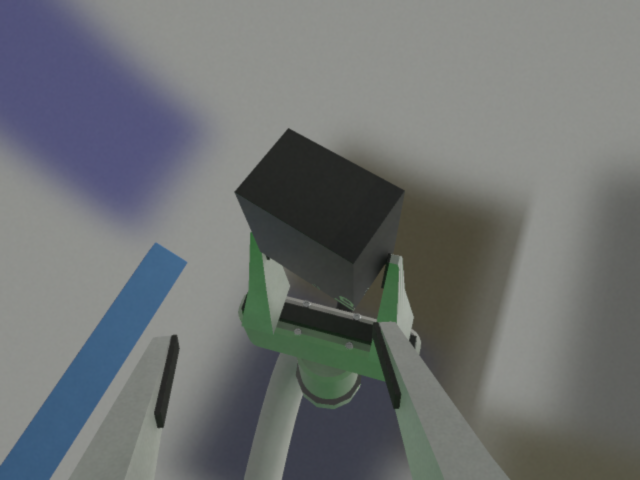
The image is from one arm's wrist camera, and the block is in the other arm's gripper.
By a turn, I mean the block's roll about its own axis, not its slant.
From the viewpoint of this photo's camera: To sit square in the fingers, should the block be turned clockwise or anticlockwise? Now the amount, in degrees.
Anticlockwise, 19 deg
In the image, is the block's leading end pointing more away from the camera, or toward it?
Toward
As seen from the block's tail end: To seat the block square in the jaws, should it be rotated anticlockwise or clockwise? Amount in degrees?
Clockwise, 19 deg
